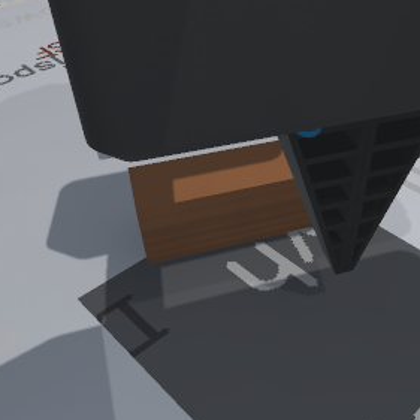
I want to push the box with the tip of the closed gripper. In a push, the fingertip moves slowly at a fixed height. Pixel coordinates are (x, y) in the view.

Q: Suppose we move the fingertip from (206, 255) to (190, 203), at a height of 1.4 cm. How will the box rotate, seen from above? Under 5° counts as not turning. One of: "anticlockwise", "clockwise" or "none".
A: clockwise
